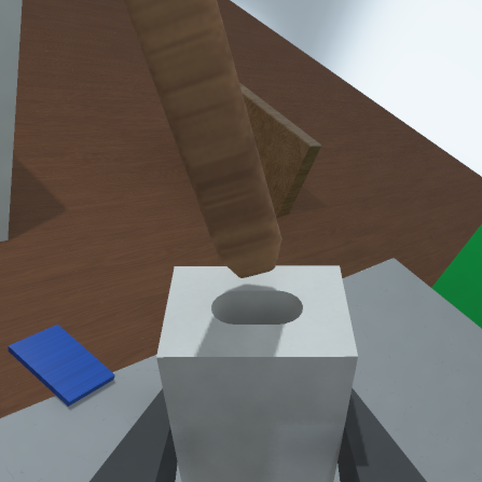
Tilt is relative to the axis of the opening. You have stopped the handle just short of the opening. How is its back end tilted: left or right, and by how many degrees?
Left, 16.0°
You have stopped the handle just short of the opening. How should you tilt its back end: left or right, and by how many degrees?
Right, 16.0°
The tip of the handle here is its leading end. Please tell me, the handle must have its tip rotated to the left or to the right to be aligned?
To the left.
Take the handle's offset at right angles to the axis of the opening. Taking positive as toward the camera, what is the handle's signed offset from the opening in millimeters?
-6 mm
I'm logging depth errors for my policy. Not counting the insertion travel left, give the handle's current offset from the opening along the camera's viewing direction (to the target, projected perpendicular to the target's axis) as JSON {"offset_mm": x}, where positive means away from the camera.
{"offset_mm": 6}
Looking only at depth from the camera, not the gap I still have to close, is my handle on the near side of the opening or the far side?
It's on the far side.
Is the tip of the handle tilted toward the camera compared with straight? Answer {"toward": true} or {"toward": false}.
{"toward": true}
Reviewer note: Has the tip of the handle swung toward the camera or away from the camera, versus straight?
The tip has swung 7.5° toward the camera.
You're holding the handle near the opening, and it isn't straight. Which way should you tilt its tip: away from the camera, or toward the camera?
away
